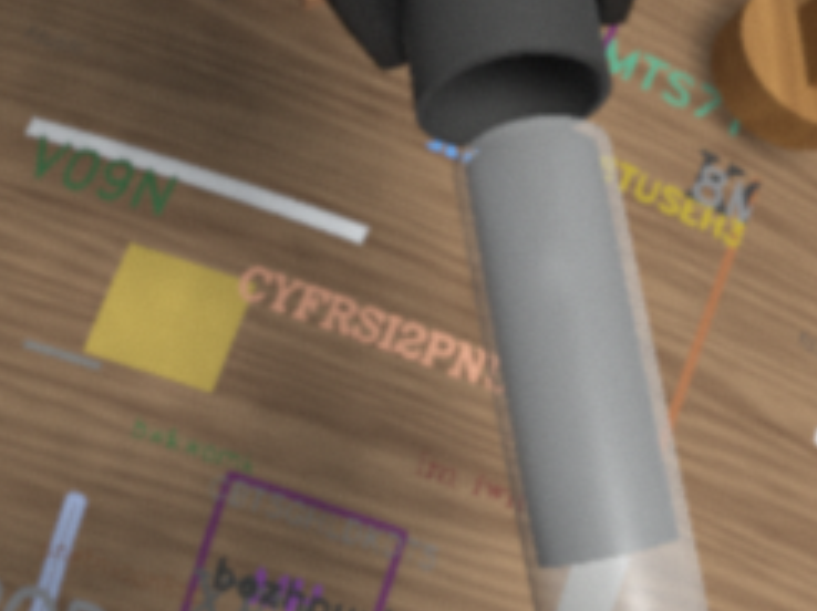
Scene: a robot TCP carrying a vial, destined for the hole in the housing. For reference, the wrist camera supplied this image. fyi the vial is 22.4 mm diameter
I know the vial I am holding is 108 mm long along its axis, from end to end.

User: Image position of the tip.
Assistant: (529, 151)
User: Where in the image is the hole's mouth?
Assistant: (514, 101)
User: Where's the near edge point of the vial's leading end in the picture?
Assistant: (523, 118)
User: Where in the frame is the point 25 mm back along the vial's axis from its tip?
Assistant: (559, 306)
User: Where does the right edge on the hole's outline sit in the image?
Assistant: (603, 85)
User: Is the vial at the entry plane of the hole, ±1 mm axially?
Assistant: yes
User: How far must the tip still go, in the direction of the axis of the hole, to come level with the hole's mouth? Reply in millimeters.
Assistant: 0 mm
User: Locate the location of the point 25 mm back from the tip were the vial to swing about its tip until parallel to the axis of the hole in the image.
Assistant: (559, 306)
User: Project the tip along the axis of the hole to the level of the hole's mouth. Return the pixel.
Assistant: (529, 150)
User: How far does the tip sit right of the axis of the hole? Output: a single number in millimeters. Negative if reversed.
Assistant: 1
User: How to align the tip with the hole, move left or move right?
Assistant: left
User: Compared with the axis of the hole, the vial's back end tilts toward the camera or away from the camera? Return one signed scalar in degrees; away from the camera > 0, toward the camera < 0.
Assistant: 0.0
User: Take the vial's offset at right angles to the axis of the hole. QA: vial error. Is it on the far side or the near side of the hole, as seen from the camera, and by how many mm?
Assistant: Far side, 15 mm
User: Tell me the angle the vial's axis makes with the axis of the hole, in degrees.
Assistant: 0.0 deg
